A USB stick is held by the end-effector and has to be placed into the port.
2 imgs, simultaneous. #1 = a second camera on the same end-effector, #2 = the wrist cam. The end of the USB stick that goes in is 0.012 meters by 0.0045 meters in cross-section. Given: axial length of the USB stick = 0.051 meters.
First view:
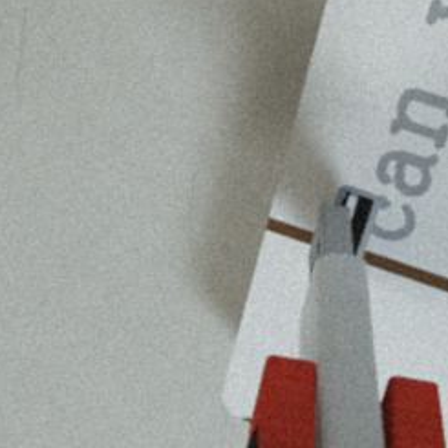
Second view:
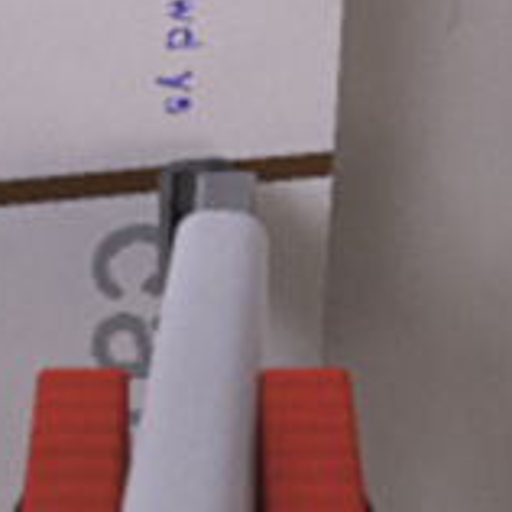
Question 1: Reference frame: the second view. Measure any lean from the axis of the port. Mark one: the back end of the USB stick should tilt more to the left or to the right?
right
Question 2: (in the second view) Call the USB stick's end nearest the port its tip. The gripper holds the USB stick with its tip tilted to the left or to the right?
The tip is tilted to the right.
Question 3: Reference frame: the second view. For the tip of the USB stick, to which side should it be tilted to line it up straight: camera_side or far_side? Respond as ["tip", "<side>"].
["tip", "camera_side"]
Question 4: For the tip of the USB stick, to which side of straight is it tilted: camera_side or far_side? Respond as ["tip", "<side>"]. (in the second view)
["tip", "far_side"]
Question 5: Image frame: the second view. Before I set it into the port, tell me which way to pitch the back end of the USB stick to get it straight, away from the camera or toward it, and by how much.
Away from the camera by 10°
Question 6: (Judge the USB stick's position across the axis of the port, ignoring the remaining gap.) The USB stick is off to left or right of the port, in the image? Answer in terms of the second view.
Right
